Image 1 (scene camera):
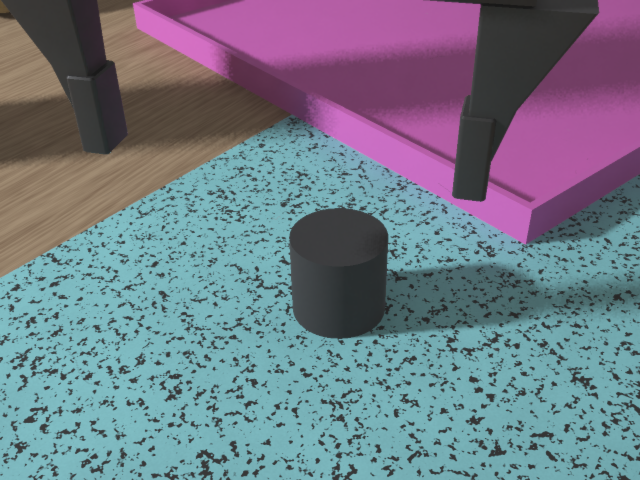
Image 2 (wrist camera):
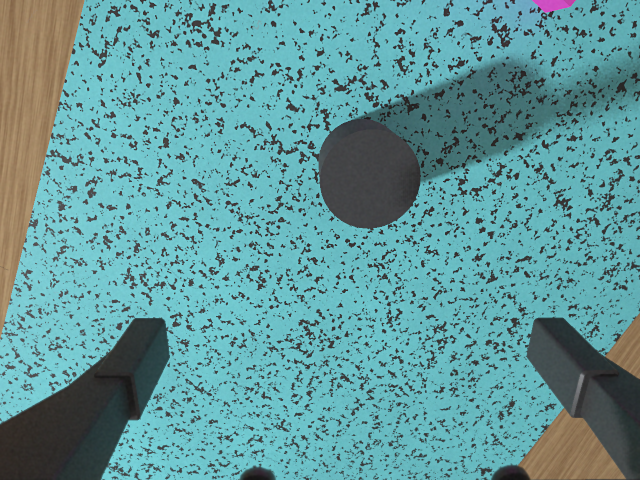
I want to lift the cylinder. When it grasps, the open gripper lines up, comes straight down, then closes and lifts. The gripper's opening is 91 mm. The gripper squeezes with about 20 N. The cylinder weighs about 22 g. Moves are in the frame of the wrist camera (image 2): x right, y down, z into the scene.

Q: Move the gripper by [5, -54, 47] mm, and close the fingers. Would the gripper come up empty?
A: No.

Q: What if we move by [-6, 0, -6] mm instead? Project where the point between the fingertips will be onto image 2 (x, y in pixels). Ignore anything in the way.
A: [328, 343]

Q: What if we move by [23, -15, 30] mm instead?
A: [415, 271]

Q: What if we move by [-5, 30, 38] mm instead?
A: [326, 402]
